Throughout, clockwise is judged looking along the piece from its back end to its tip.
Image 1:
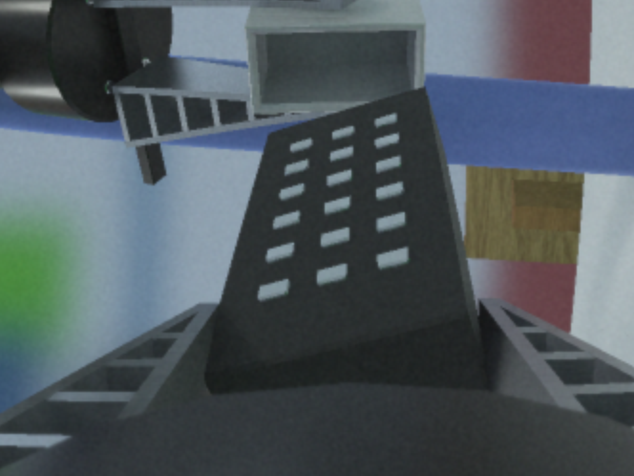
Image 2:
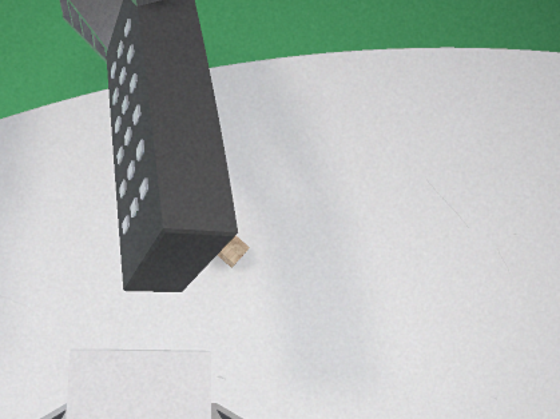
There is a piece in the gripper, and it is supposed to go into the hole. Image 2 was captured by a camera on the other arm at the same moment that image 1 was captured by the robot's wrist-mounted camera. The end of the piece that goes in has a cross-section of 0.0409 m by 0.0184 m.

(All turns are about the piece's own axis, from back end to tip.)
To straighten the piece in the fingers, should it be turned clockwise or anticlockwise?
clockwise
